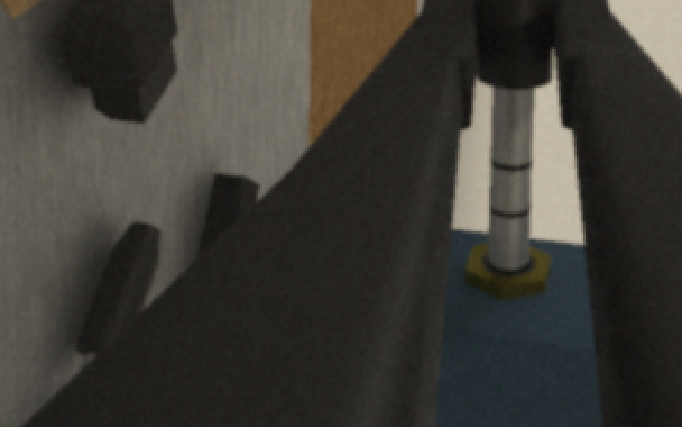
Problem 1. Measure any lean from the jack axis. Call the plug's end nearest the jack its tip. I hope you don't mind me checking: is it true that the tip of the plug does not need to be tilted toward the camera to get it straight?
Yes
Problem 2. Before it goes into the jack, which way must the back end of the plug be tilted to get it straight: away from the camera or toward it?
The back end must be tilted 4° toward the camera.
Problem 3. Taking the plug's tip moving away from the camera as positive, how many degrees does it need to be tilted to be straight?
4°
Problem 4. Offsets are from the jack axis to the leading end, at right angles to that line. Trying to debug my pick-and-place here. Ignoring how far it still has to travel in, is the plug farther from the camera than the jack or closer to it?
Closer
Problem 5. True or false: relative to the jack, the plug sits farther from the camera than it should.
False
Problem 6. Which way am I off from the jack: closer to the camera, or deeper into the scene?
Closer to the camera.
